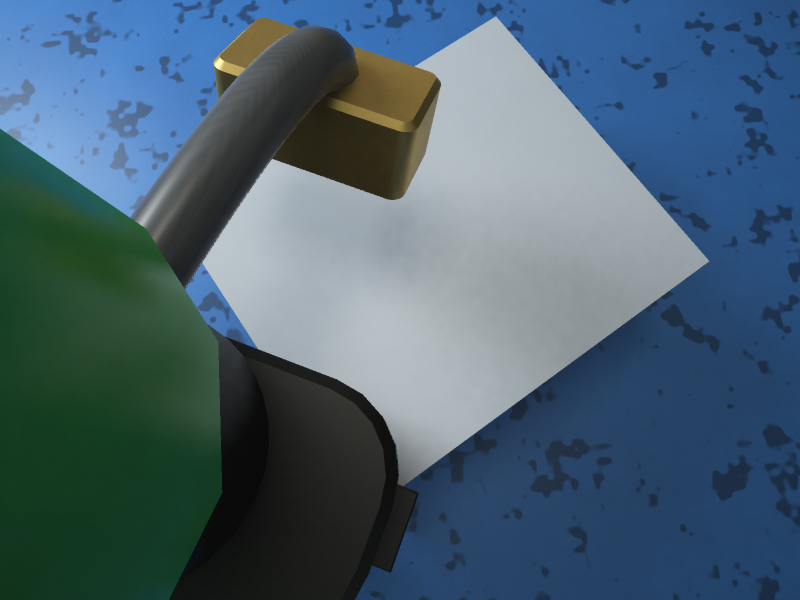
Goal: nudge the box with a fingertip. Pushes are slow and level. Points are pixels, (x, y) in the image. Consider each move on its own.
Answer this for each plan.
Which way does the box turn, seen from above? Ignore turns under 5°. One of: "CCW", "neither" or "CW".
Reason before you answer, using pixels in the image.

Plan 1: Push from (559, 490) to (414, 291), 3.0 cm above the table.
Center of mass: (432, 267)
Looking along the push, its line passes 1.1 cm left of the center of mass.
Pushing on the left turns it clockwise.
Answer: CW

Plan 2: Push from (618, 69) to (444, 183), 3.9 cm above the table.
Center of mass: (432, 267)
Looking along the push, its line passes 2.2 cm right of the center of mass.
Pushing on the right turns it counterclockwise.
Answer: CCW

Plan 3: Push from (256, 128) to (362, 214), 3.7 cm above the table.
Center of mass: (432, 267)
Looking along the push, its line passes 0.2 cm right of the center of mass.
That leaves almost no lever to turn it.
Answer: neither
